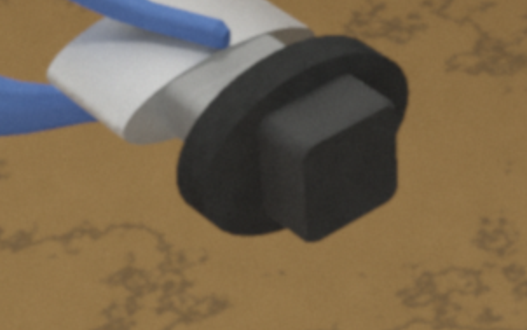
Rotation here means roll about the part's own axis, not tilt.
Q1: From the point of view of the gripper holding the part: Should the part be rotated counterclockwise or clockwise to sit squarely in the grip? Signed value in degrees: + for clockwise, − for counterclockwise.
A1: -6.2

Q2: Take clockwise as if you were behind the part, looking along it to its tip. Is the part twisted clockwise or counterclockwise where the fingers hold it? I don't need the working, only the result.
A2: clockwise

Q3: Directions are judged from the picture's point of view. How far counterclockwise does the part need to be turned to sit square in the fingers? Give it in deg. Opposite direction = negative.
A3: -6.2
